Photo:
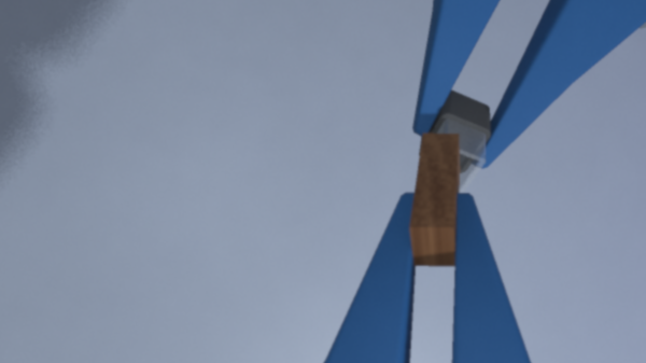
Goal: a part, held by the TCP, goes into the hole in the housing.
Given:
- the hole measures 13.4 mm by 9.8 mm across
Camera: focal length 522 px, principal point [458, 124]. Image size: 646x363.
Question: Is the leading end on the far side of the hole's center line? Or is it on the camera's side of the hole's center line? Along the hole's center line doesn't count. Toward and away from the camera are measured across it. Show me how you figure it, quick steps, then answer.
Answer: Leading end at [441, 152], hole at [452, 171]
Gap along the axis ≈ 5.8 mm
Pushed straight in, it lands at [443, 138]
Its miss has a component of 32.4 px towards the camera
Scale that way ≈ 2.76 px/mm
Offset = 32.4 / 2.76 = 11.7 mm
Answer: Camera's side

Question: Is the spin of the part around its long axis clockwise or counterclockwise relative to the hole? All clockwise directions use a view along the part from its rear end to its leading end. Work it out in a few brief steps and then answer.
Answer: Across its leading end, its midline runs from [424, 152] to [459, 152]
Matched to the hole, that would run from [425, 146] to [457, 158]
So it's rolled about 28° counterclockwise
Answer: Counterclockwise

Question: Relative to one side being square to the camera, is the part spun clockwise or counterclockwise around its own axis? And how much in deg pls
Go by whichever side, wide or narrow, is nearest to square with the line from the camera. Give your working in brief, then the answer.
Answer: Across its leading end, its midline runs from [424, 152] to [459, 152]
Square to the camera, that would run from [424, 151] to [459, 154]
So it's rolled about 6° counterclockwise
Answer: 6° counterclockwise

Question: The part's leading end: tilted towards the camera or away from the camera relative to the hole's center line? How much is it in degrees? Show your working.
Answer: If it were straight, the part would be seen about 41° from end-on
It's seen about 41° from end-on
Its rear end leans 41 - 41 = 0°
Answer: 0°
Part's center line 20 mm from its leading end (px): [436, 210]
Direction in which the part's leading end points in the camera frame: [0.03, -0.61, 0.79]
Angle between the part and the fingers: 21°
